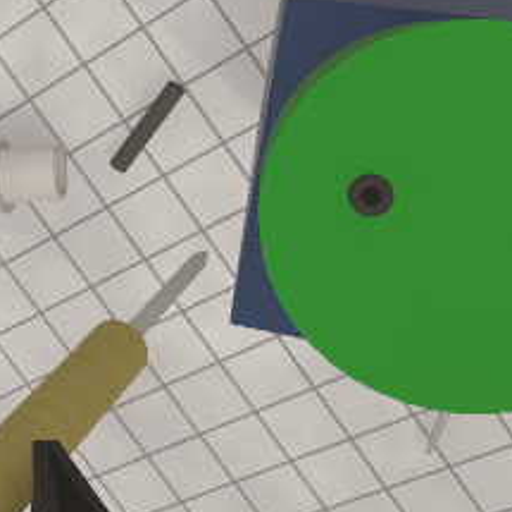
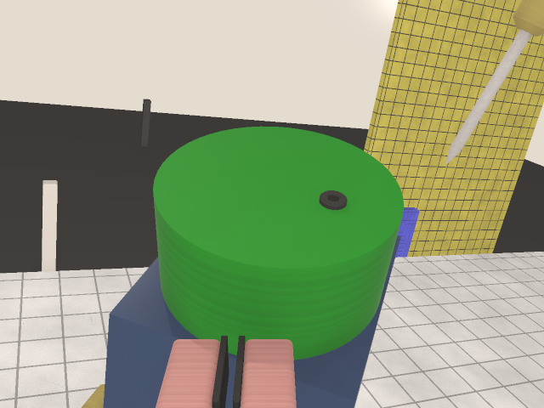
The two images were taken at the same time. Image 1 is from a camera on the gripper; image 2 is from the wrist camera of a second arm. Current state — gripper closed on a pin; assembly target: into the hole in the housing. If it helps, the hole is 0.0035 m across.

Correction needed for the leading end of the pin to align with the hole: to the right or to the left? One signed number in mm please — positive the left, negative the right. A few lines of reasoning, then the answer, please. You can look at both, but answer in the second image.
Leading end at (446, 163), hole at (333, 197)
Gap along the axis ≈ 11.5 mm
Pushed straight in, it lands at (436, 196)
Its miss has a component of 99.8 px to the right
Scale that way ≈ 3.52 px/mm
Offset = 99.8 / 3.52 = 28.4 mm
=> 28.4
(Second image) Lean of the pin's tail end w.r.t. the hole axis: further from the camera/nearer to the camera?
further
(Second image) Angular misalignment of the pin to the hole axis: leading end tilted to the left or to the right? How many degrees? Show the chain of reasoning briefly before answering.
Leading end at (446, 163)
30 mm back along its center line: (507, 63)
If it were straight, that would be at (477, 59)
The difference has a component of 32.9 px to the right
At about 4.17 px/mm, that's 32.9 / 4.17 = 7.9 mm
Its tail end leans asin(7.9 / 30) = 15° that way, so its leading end points to the left
=> 15° left
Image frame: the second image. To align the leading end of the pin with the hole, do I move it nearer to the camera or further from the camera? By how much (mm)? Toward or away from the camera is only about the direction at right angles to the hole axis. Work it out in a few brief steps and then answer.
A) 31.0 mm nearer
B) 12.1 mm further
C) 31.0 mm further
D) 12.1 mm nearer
Leading end at (446, 163), hole at (333, 197)
Gap along the axis ≈ 11.5 mm
Pushed straight in, it lands at (436, 196)
Its miss has a component of 22.7 px further from the camera
Scale that way ≈ 1.88 px/mm
Offset = 22.7 / 1.88 = 12.1 mm
=> D
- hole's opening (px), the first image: (371, 196)
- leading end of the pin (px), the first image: (206, 251)
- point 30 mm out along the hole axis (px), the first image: (388, 224)
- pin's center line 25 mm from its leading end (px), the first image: (156, 306)
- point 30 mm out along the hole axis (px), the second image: (349, 100)
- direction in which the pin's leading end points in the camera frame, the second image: [-0.38, 0.82, 0.42]
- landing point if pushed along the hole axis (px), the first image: (209, 239)
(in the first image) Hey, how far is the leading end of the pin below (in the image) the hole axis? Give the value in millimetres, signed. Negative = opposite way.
10.0
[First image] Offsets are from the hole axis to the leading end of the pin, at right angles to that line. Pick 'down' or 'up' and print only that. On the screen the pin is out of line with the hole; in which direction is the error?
down
